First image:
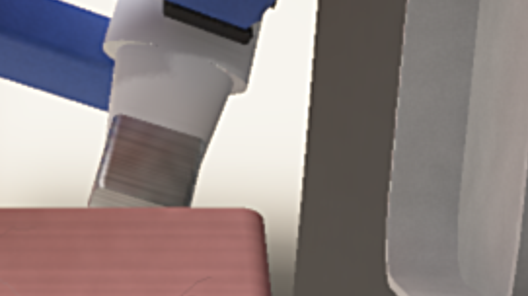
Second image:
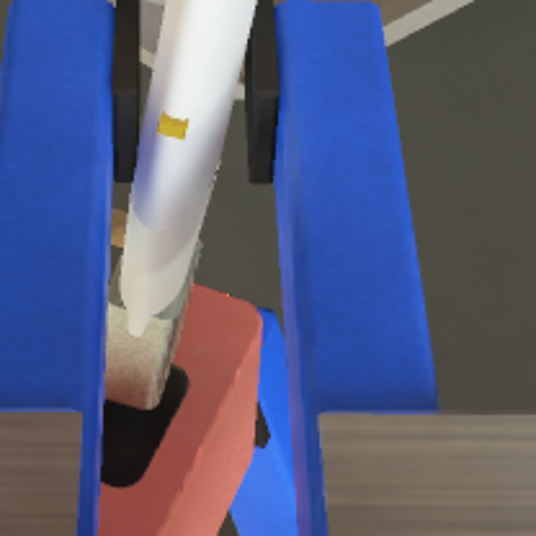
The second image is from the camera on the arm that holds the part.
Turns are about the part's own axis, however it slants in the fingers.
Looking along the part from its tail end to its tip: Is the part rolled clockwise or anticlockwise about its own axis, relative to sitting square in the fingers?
Clockwise
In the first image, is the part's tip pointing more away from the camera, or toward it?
Toward
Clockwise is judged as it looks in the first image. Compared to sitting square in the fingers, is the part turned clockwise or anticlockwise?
Anticlockwise
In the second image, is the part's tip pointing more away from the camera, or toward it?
Away
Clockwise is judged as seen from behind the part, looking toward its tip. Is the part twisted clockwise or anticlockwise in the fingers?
Clockwise
